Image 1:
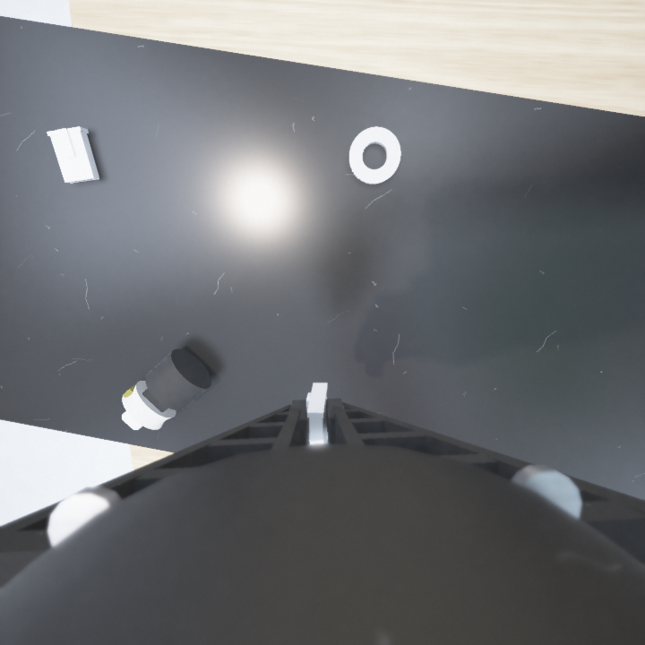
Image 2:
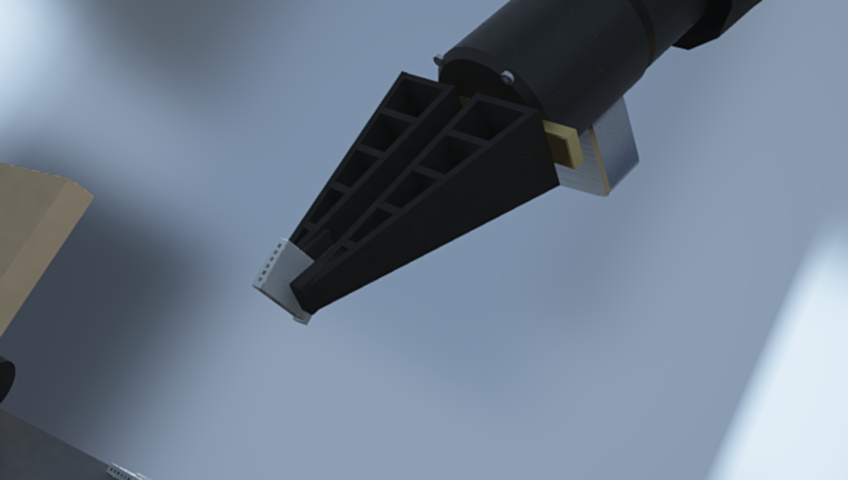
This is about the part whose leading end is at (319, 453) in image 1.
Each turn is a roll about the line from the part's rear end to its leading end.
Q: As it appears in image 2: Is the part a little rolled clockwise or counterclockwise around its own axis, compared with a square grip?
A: counterclockwise
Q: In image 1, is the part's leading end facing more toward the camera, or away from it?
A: away
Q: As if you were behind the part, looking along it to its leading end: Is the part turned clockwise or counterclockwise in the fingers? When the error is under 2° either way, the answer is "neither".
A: clockwise
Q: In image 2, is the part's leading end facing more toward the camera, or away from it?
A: toward
